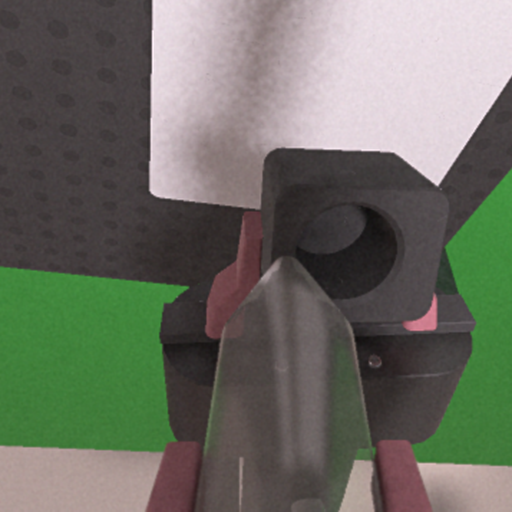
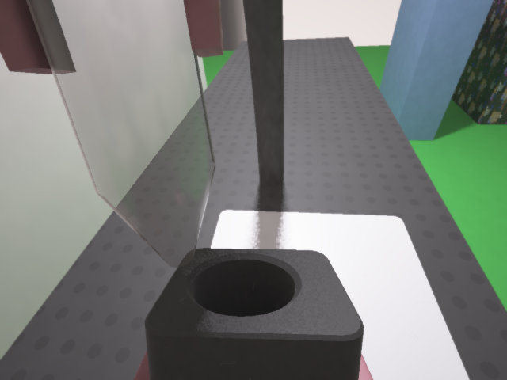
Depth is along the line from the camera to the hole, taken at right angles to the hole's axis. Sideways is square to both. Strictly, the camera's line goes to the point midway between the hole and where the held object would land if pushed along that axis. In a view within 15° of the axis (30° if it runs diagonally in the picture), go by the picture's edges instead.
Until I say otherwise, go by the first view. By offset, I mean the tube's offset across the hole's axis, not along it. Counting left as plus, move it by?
-16.7 mm
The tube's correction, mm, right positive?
16.7 mm
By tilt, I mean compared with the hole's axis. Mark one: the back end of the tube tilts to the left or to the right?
left
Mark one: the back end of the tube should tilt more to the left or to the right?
right
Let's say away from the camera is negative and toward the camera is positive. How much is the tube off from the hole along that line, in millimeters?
+7.5 mm
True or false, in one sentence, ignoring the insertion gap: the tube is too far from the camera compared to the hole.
False, it is not too far from the camera.
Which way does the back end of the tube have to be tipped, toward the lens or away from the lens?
Toward the lens
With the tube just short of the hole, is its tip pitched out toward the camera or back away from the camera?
Out toward the camera
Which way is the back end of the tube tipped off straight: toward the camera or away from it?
The back end is tipped away from the camera.
